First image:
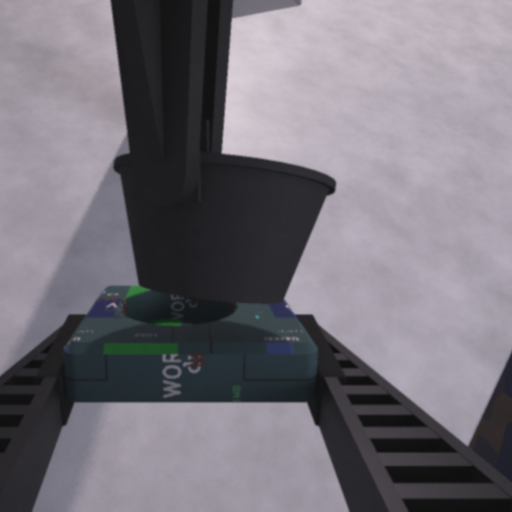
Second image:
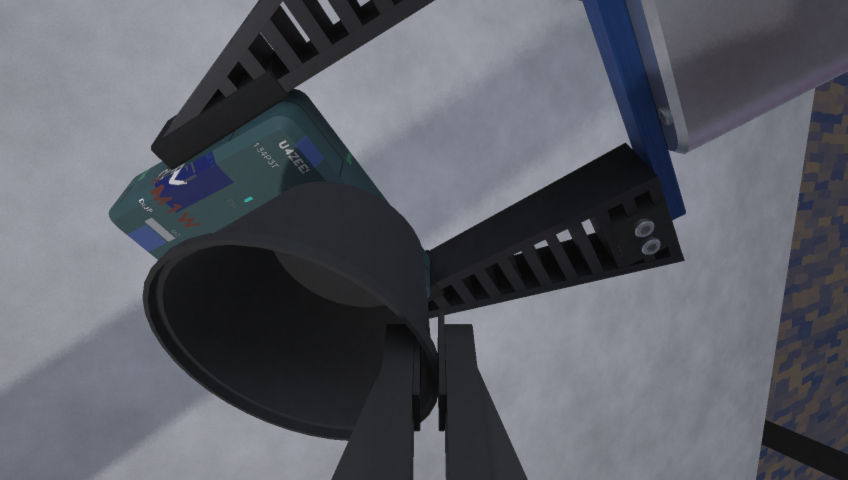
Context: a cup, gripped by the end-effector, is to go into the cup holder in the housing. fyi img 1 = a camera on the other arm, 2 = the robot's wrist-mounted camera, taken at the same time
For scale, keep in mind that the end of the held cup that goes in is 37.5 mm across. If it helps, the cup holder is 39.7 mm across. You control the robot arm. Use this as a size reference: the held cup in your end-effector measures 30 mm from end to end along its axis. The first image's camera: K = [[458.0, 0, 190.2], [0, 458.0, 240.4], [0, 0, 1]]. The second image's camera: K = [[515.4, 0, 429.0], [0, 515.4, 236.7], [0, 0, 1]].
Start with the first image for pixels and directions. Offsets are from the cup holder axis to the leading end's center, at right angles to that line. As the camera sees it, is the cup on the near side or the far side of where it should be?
the near side
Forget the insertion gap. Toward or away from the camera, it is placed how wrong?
Too much toward the camera
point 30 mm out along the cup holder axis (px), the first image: [177, 215]
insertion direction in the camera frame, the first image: [0.00, 0.98, 0.18]
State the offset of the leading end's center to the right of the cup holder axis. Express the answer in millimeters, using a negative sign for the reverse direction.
9.4
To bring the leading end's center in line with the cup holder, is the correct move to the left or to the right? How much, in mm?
9.4 mm left
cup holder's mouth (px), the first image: [178, 304]
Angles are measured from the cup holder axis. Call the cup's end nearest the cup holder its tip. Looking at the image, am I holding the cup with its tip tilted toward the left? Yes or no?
Yes
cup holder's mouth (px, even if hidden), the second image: [275, 278]
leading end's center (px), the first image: [210, 291]
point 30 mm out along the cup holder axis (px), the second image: [246, 370]
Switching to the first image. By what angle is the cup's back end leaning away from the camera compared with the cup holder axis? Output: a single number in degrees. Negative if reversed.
10.5
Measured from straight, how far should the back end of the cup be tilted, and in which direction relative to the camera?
10.5°, toward the camera
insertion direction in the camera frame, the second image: [0.00, -0.66, 0.75]
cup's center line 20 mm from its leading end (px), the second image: [310, 315]
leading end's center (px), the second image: [344, 250]
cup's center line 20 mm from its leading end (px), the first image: [218, 215]
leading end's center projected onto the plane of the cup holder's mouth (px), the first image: [209, 342]
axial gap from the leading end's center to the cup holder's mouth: 14.0 mm
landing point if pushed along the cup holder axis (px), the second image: [351, 212]
